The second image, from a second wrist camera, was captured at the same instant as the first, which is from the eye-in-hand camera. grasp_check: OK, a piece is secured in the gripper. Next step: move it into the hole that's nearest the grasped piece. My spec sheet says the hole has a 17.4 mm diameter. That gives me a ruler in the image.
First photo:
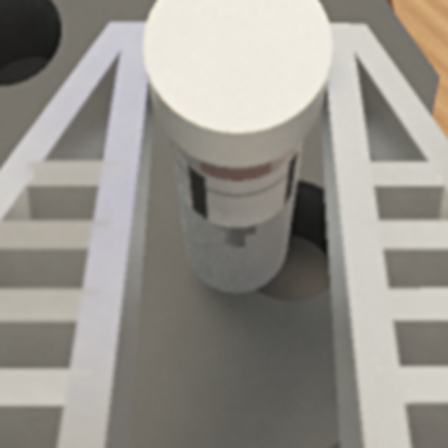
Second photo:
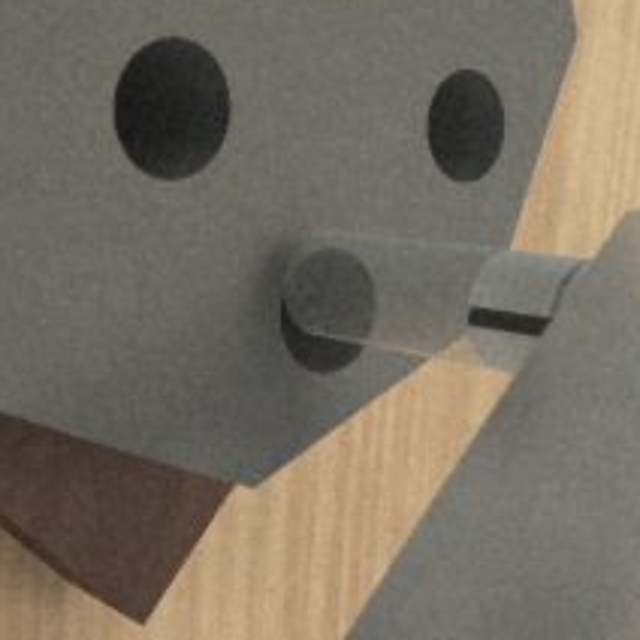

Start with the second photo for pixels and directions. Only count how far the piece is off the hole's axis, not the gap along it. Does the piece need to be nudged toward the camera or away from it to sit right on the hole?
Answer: Away from it
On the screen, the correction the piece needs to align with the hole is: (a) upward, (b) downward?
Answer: (b) downward
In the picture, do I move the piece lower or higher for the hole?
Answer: Move it lower in the picture.
